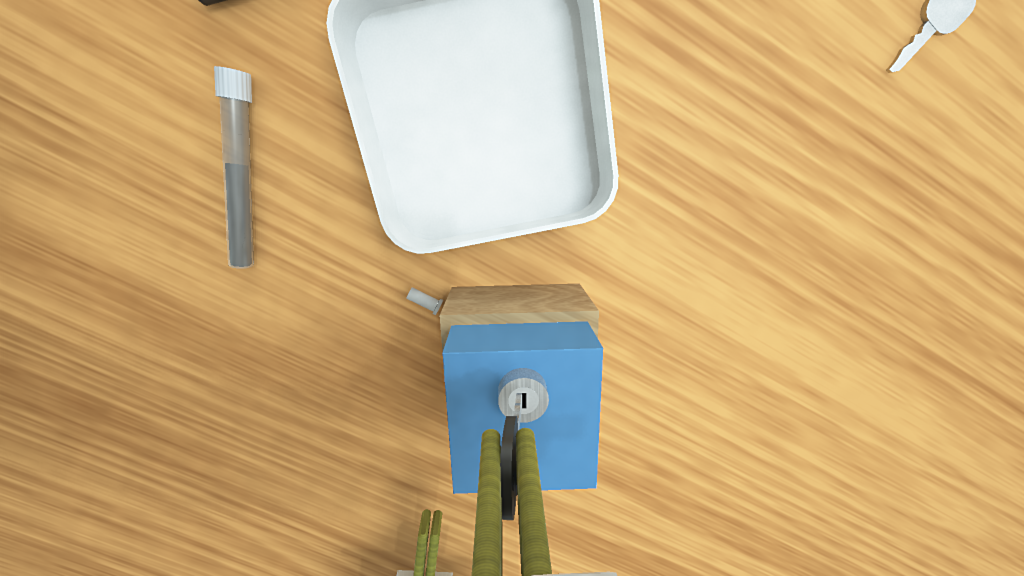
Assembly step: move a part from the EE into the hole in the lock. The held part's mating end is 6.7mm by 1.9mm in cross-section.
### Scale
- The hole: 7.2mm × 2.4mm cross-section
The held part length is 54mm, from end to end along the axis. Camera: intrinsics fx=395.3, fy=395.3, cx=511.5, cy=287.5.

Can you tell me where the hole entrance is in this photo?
(523,400)

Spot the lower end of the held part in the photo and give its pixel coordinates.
(519,396)

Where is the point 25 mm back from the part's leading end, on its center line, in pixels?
(514,431)

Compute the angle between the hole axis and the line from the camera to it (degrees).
32

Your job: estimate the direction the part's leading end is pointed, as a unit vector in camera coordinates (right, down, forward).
[0.08, -0.20, 0.98]

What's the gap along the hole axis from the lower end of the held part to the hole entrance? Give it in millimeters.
9.4 mm

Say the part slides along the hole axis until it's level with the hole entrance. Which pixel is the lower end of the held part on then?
(518,383)

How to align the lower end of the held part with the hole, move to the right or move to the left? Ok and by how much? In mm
1.4 mm right

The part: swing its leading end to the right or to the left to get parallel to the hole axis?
Left

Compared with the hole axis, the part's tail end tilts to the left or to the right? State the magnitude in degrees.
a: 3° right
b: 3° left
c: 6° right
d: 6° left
d

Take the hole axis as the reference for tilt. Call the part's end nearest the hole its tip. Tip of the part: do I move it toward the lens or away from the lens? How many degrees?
Toward the lens, 5°

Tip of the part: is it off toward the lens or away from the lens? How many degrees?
Away from the lens, 5°

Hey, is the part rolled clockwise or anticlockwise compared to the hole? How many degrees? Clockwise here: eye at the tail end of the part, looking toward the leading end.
0°

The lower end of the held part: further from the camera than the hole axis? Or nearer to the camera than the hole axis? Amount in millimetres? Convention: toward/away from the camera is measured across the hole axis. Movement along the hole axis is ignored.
8.0 mm nearer

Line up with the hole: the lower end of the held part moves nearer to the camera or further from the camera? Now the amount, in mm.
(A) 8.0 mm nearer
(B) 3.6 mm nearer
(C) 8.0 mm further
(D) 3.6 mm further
C

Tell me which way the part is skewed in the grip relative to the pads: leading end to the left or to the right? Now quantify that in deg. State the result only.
6° right
